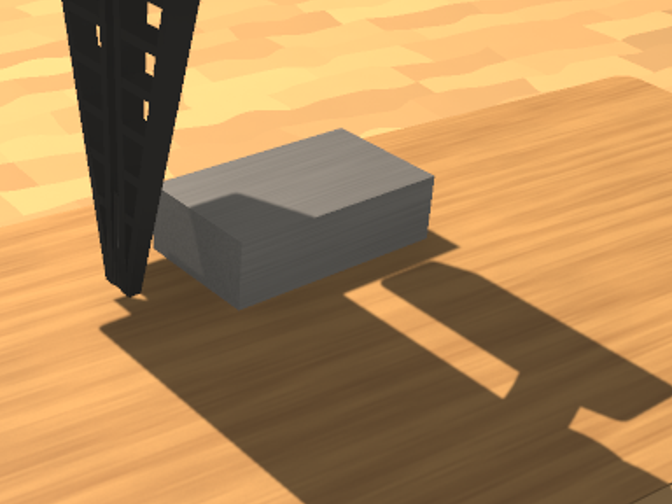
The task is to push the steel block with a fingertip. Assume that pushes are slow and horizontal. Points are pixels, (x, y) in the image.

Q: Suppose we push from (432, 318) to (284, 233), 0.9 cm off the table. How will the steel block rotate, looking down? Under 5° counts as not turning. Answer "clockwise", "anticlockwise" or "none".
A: clockwise
